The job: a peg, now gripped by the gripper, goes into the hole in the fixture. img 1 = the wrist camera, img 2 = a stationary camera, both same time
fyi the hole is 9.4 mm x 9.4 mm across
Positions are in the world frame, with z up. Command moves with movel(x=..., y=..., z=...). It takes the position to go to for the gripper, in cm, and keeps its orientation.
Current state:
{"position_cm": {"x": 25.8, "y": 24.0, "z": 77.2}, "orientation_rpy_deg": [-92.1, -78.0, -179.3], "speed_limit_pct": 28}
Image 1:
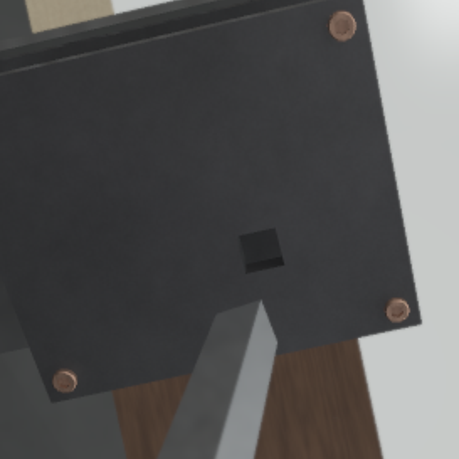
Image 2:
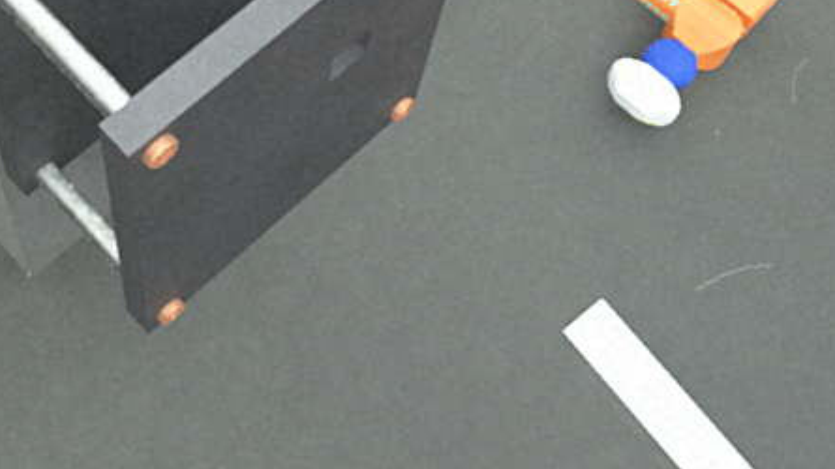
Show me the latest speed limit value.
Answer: 28%
